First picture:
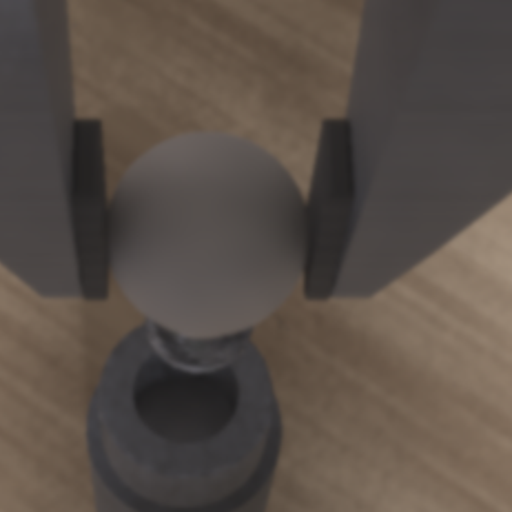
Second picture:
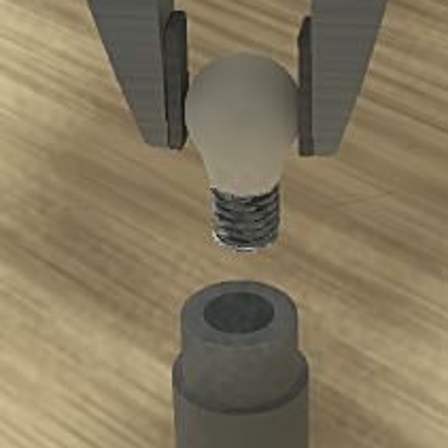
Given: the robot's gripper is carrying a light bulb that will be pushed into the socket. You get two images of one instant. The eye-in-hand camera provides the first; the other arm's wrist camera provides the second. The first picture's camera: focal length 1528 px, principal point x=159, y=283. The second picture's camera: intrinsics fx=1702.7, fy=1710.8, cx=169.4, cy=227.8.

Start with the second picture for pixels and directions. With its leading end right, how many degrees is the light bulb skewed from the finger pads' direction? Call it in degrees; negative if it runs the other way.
0

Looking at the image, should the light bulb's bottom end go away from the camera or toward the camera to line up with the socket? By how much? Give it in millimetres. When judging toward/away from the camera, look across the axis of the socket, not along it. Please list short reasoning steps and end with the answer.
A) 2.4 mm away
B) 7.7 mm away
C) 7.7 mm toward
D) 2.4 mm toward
The second picture: leading end at x=246, y=233, socket at x=238, y=312
The first picture: leading end at x=199, y=323, socket at x=185, y=392
Let g be the gap along the axis, d the offset away from the second picture's camera, and s the offset to the right in the second picture
s ≈ 1.6 mm
In the second picture it looks 13.5 mm out along the axis: 0.81 g + 0.59 d = 13.5
In the first picture it looks 7.6 mm out along the axis: 0.34 g + 0.92 d + 0.2 s = 7.6
Solving: g = 14.9 mm, d = 2.4 mm
Final answer: D

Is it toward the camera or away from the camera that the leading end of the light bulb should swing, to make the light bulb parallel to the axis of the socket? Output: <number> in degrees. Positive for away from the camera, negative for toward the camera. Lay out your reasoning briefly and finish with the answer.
If it were straight, the light bulb would be seen about 57° from end-on
It's seen about 55° from end-on
Its back end leans 57 - 55 = 2° toward the camera, so its leading end points away from the camera
Final answer: -2

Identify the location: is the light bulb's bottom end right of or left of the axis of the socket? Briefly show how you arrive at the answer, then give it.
Leading end at x=246, y=233, socket at x=238, y=312
Gap along the axis ≈ 15.0 mm
Pushed straight in, it lands at x=247, y=304
Its miss has a component of 9.0 px right
Scale that way ≈ 5.66 px/mm
Offset = 9.0 / 5.66 = 1.6 mm
Final answer: Right

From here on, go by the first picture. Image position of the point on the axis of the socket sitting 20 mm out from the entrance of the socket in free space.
x=189, y=328

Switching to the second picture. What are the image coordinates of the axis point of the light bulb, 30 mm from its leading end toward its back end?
x=242, y=82

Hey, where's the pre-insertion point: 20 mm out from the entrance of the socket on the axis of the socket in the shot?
x=236, y=216

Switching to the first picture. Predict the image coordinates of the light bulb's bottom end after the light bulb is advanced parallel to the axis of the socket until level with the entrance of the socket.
x=195, y=371

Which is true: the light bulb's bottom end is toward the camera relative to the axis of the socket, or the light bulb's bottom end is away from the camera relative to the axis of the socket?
Away
